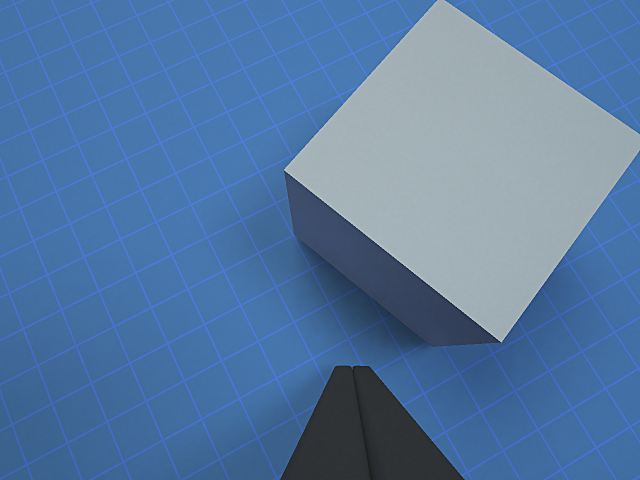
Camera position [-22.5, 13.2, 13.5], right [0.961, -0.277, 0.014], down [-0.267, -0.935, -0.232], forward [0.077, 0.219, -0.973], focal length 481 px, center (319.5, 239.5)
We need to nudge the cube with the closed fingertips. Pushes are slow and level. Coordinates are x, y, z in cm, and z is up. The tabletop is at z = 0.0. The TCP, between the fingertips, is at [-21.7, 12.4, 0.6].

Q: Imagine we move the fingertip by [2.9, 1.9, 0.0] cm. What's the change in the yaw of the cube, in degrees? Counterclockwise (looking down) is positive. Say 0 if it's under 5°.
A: 19
